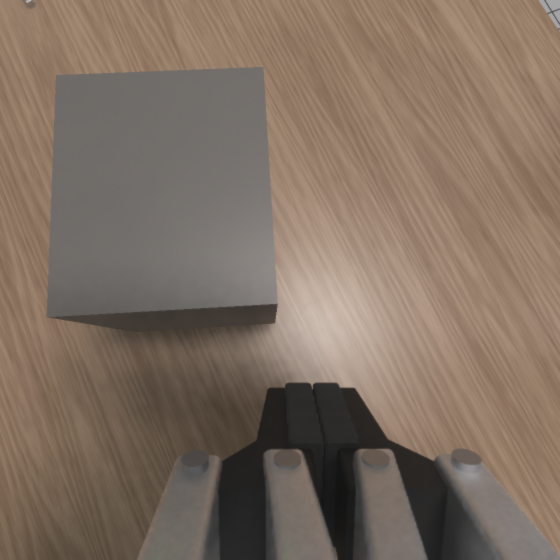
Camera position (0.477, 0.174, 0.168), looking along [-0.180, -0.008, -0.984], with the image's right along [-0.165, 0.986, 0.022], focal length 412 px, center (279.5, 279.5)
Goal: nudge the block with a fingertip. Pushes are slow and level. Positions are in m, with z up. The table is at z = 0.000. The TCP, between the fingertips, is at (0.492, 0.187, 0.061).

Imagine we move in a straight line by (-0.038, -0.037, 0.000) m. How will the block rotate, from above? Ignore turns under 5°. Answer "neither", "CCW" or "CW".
neither
